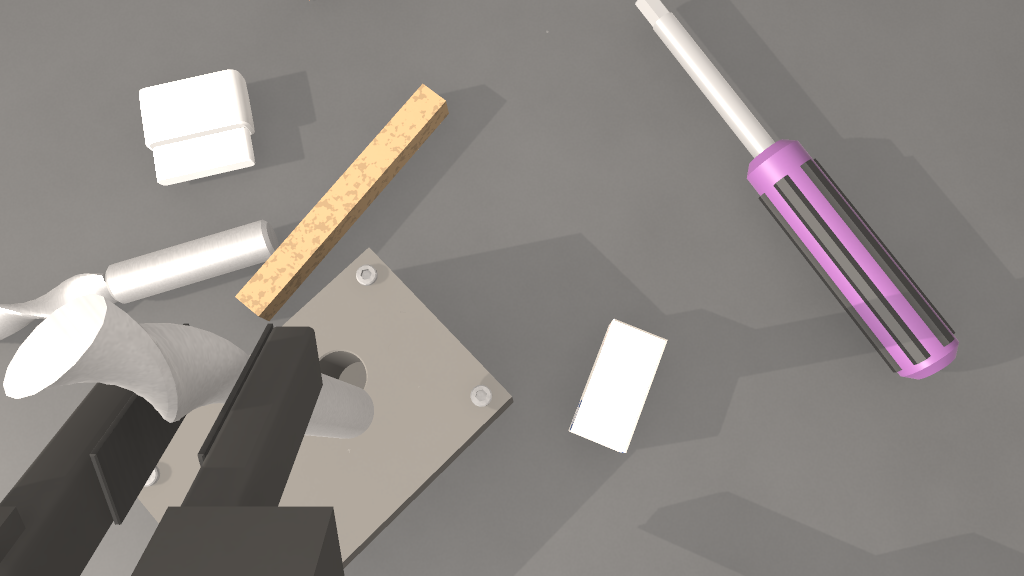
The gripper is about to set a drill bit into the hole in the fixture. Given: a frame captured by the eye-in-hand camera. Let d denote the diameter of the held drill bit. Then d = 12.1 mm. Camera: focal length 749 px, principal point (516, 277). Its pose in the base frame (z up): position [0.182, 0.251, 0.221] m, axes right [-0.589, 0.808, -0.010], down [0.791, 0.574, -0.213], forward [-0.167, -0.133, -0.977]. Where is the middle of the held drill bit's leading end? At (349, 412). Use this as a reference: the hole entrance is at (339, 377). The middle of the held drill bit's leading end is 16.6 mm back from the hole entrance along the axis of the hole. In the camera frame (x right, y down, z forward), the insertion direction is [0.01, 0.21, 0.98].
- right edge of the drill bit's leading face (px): (370, 412)
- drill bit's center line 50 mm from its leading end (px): (272, 394)
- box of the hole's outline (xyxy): [312, 351, 366, 405]
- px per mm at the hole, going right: 3.9
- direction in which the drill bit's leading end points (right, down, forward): [0.04, 0.23, 0.97]
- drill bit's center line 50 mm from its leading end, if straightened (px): (280, 401)
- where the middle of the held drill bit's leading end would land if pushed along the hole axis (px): (364, 414)
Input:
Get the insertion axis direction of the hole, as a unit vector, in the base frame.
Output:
[0.00, 0.00, -1.00]
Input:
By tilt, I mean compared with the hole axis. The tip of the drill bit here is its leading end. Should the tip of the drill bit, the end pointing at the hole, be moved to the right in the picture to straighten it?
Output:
No
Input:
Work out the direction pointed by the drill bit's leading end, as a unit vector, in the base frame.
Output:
[0.00, 0.03, -1.00]
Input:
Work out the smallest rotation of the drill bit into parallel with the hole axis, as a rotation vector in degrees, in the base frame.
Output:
[-2, 0, 0]
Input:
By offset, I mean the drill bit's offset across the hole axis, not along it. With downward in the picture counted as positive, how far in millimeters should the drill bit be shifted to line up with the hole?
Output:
-9.3 mm
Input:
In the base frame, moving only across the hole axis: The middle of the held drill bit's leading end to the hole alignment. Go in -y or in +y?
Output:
-y
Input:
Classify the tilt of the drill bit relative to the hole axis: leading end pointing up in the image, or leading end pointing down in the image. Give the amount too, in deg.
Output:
down, 1°
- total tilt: 2°
